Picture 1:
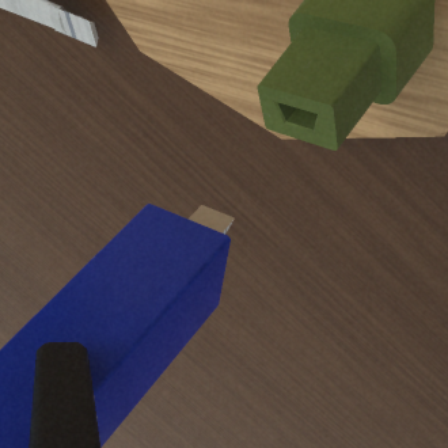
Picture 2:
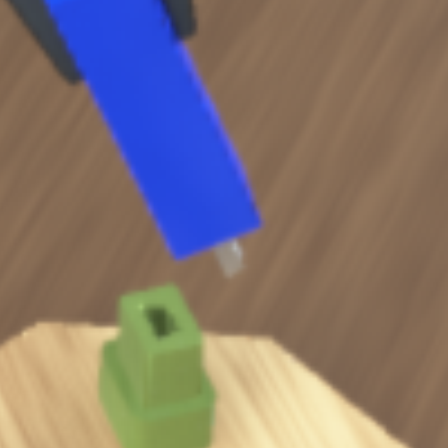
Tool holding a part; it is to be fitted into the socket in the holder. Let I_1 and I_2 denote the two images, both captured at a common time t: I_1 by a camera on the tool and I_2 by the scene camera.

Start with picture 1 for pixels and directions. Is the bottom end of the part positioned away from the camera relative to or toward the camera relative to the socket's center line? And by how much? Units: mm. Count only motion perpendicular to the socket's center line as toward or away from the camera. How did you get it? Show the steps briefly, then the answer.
Picture 1: leading end at (217, 218), socket at (297, 118)
Picture 2: leading end at (232, 262), socket at (162, 319)
Let g be the gap along the axis, d the offset away from picture 1's camera, and s the offset to the right in picture 1
s ≈ -0.3 mm
In picture 1 it looks 15.3 mm out along the axis: 0.84 g + 0.54 d = 15.3
In picture 2 it looks 8.1 mm across the axis (right is positive): 0.99 d + 0.13 s = 8.1
Solving: g = 12.9 mm, d = 8.2 mm
So: 8.2 mm away
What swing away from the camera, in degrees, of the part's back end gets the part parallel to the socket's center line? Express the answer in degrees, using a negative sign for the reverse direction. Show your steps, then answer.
If it were straight, the part would be seen about 65° from end-on
It's seen about 43° from end-on
Its back end leans 65 - 43 = 22° toward the camera, so its leading end points away from the camera
So: 22
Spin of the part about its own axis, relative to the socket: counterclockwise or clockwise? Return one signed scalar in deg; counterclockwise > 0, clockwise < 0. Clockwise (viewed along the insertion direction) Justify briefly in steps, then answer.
Across its leading end, its midline runs from (201, 212) to (233, 225)
Matched to the socket, that would run from (201, 214) to (233, 222)
So it's rolled about 9° clockwise
So: -9
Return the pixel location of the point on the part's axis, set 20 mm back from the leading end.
(136, 307)
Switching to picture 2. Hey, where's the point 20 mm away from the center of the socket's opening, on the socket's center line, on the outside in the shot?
(170, 207)
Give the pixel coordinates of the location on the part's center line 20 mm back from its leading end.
(178, 151)
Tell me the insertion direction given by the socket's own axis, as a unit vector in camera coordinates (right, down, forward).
[0.03, 0.80, 0.60]
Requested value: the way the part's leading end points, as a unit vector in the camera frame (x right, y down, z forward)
[0.41, 0.76, 0.51]
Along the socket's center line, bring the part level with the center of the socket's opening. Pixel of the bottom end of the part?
(226, 333)
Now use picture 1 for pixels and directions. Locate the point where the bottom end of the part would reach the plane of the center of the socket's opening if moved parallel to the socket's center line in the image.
(273, 145)
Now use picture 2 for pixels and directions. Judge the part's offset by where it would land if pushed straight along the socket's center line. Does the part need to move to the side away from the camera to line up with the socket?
Yes
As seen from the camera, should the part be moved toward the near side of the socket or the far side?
far
